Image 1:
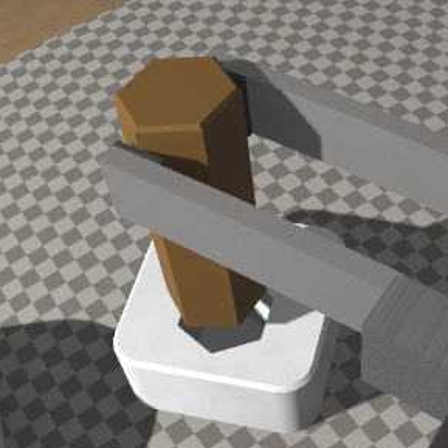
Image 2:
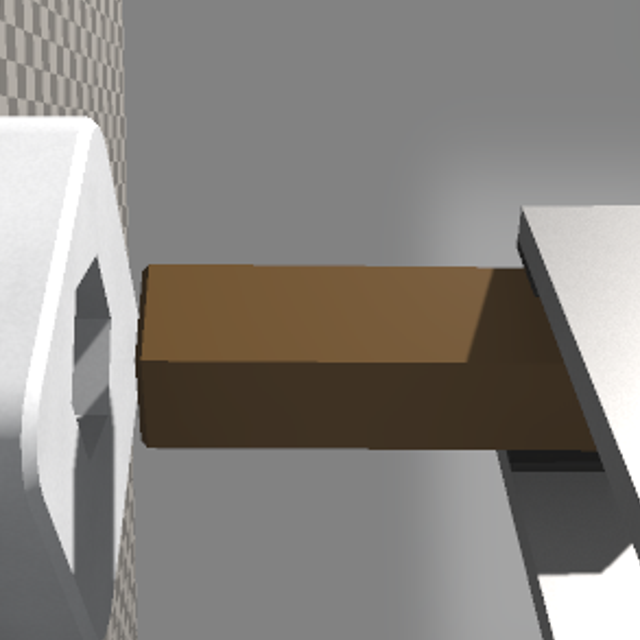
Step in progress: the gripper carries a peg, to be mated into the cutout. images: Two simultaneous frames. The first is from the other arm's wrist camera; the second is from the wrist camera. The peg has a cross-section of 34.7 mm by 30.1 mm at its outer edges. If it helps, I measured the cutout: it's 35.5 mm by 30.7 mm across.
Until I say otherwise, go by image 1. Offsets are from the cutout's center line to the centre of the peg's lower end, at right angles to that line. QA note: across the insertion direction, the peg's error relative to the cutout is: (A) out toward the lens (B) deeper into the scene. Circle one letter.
B
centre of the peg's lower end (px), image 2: [148, 351]
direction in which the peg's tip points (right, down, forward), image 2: [-1.00, -0.01, -0.03]
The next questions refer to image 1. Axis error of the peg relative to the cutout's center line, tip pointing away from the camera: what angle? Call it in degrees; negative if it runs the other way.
-1
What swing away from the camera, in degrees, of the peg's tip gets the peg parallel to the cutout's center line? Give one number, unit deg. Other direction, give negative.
1
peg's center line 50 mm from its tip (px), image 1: [196, 195]
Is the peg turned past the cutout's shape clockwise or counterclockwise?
clockwise
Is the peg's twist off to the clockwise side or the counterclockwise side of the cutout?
clockwise
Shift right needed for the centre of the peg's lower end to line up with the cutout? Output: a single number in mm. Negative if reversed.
1.3
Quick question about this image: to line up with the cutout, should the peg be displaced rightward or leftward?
It should be displaced rightward.
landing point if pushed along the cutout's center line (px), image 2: [96, 352]
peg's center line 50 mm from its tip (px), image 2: [439, 354]
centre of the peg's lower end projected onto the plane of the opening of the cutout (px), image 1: [220, 307]
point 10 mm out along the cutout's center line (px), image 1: [221, 295]
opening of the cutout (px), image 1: [225, 311]
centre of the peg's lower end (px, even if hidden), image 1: [217, 292]
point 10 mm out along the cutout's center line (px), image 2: [152, 356]
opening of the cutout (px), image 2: [93, 357]
